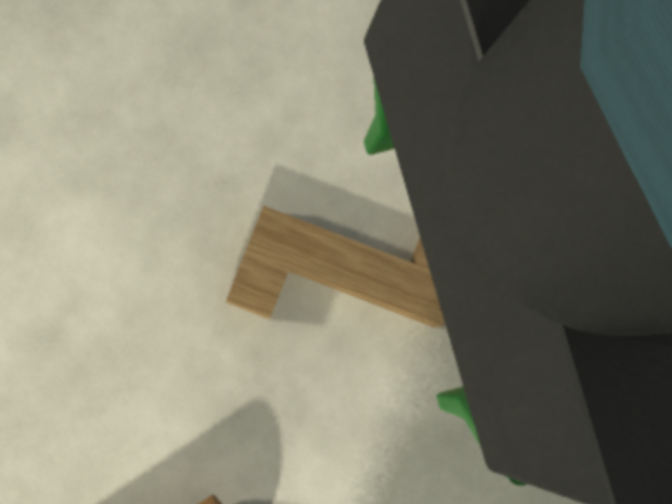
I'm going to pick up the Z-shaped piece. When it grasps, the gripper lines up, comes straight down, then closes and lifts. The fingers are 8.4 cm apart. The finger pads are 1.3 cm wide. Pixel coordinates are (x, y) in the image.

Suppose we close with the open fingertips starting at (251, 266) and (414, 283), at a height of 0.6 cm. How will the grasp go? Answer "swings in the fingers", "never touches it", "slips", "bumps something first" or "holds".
bumps something first
